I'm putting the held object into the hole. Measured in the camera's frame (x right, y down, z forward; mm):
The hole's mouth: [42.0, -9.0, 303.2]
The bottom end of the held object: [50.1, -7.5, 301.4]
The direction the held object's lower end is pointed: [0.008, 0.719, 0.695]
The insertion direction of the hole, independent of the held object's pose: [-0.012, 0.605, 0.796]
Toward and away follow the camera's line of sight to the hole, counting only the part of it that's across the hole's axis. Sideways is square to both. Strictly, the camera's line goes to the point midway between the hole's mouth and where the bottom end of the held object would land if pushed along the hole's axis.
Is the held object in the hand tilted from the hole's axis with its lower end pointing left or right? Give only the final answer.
right

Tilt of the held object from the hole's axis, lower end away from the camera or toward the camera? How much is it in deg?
8.2° toward

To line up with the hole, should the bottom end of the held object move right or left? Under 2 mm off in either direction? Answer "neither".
left

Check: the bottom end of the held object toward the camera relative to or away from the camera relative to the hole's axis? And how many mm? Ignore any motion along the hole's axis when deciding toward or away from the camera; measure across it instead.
0.2 mm toward
